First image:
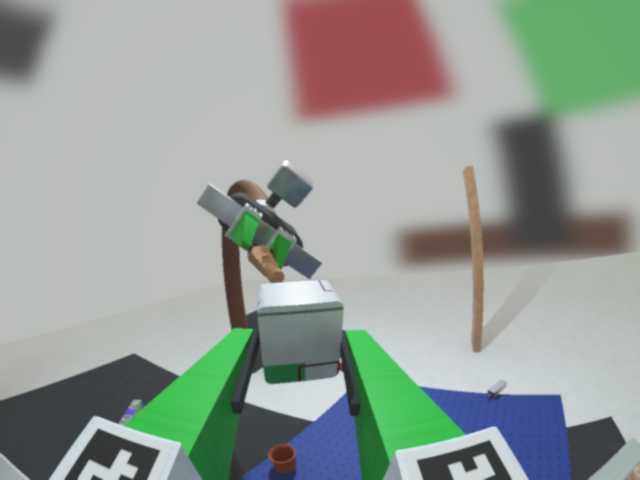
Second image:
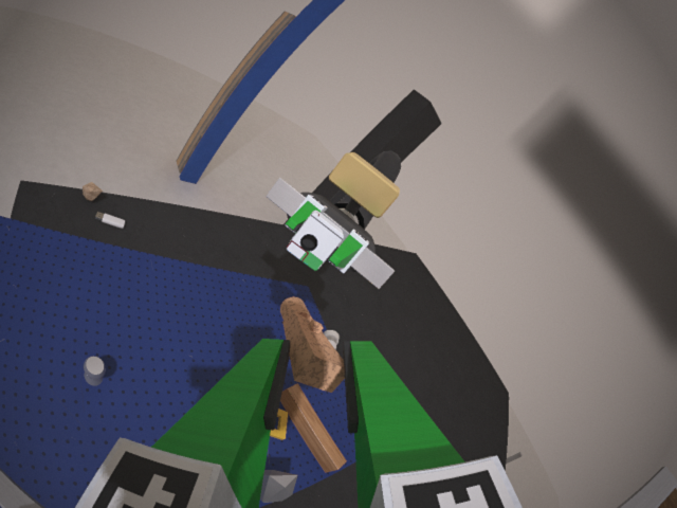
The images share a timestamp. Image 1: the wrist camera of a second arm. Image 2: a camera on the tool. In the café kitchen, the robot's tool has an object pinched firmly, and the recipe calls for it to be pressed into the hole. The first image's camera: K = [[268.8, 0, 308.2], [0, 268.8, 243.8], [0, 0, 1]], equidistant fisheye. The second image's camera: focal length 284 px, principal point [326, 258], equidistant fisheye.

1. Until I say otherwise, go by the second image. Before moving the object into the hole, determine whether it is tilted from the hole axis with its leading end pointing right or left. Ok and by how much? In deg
19.8 deg left

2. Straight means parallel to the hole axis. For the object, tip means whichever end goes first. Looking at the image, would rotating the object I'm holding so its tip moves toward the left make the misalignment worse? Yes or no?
Yes

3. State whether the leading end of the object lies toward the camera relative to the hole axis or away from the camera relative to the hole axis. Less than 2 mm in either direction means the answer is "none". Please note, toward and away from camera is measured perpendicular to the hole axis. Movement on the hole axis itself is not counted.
away

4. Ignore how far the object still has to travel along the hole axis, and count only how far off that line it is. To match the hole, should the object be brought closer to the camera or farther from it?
Closer
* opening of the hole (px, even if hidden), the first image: [302, 324]
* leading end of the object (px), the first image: [277, 278]
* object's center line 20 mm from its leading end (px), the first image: [265, 264]
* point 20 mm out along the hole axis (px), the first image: [295, 299]
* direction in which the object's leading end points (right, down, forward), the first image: [0.47, 0.36, -0.81]
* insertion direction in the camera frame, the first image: [0.18, 0.25, -0.95]
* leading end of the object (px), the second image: [292, 307]
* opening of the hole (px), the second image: [308, 242]
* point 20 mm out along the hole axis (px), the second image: [306, 251]
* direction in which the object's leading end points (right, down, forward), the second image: [-0.32, -0.34, 0.88]
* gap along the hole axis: 67.7 mm
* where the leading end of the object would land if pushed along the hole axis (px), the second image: [306, 258]
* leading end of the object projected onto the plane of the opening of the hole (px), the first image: [290, 346]

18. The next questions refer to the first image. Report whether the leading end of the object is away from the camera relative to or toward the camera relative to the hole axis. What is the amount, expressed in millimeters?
8.0 mm away

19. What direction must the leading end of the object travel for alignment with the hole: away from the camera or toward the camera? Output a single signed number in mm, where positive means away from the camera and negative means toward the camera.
-8.0
